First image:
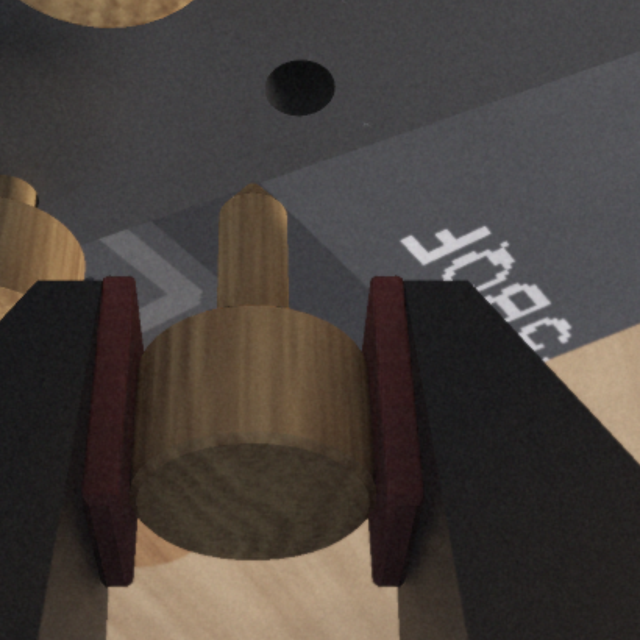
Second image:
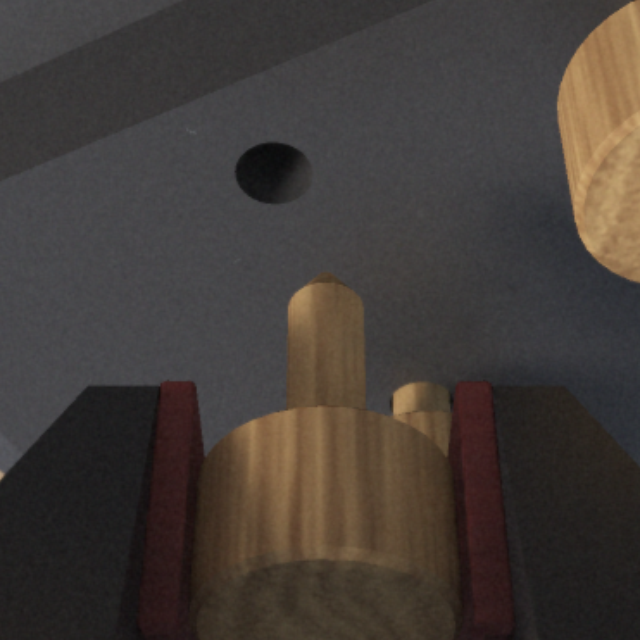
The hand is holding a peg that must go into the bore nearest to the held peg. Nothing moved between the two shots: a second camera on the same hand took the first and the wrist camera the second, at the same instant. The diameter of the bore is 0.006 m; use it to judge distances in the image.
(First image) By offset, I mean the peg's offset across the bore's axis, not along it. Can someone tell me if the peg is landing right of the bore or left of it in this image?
It's landing left of it.

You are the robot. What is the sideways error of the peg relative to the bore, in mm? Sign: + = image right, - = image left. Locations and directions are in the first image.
-4.0 mm

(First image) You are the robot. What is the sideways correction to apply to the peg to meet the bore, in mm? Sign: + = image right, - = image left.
+4.0 mm
